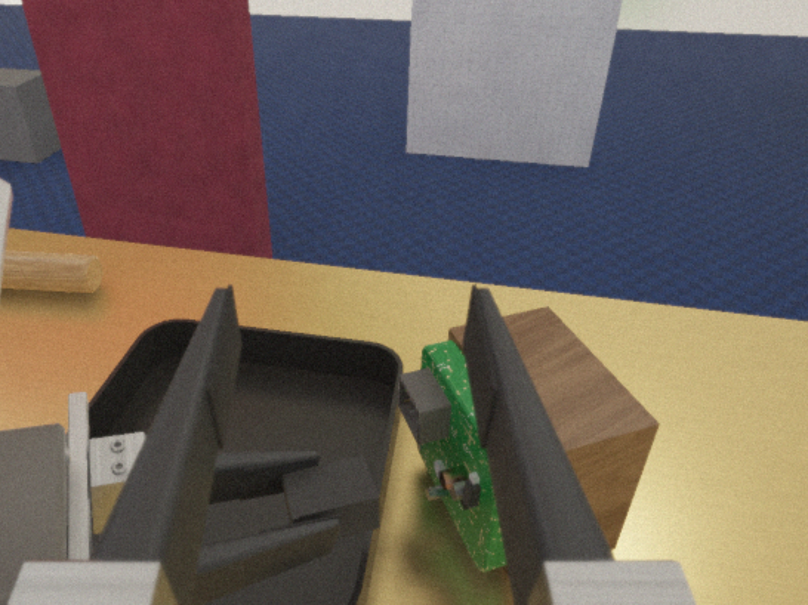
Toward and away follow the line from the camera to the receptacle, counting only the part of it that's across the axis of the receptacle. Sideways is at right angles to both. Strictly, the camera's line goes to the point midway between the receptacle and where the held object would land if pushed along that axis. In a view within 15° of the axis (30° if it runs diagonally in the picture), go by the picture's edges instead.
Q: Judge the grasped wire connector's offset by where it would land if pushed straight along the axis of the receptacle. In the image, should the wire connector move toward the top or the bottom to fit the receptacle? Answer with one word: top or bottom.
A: top
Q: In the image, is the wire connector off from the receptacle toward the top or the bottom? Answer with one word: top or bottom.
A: bottom
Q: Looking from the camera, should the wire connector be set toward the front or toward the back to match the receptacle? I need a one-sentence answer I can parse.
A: It should be set toward the back.
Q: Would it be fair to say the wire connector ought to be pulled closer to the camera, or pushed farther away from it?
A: pushed
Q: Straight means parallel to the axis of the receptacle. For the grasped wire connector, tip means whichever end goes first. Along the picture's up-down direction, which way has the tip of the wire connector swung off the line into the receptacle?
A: Downward
